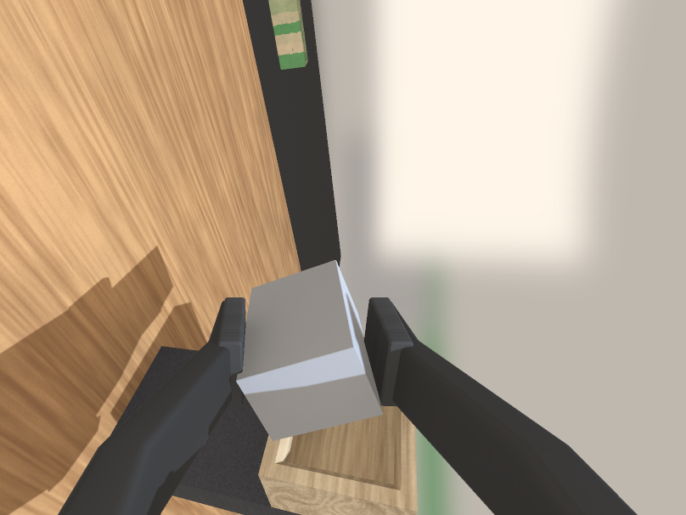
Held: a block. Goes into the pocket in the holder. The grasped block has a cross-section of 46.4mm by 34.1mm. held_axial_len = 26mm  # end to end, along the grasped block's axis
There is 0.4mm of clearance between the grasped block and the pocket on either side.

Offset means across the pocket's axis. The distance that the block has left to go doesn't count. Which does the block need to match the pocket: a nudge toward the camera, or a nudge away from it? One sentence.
It needs a nudge toward the camera.

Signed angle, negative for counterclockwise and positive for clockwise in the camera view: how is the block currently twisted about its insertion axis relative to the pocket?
-15°

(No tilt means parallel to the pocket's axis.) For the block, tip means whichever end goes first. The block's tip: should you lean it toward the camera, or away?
away

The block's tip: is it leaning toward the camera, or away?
toward

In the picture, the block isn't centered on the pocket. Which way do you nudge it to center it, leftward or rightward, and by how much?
Rightward, 6.4 mm

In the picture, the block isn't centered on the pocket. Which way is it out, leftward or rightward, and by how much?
Leftward, 6.4 mm

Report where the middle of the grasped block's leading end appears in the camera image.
(320, 369)

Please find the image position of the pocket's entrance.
(343, 400)

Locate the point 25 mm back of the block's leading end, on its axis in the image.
(293, 314)

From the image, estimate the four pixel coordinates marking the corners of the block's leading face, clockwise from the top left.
(277, 338), (358, 313), (383, 415), (272, 441)

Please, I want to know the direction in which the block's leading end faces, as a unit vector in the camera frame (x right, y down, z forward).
[0.40, 0.84, 0.36]

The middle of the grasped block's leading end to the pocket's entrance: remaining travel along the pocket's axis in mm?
15.0 mm

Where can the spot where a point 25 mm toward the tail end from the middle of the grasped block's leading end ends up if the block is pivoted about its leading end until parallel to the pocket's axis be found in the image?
(312, 320)

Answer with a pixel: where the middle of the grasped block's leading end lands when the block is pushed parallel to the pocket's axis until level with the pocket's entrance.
(325, 394)

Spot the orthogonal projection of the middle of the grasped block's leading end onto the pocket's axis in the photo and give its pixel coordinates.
(340, 375)

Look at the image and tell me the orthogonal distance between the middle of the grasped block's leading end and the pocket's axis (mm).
7.1 mm
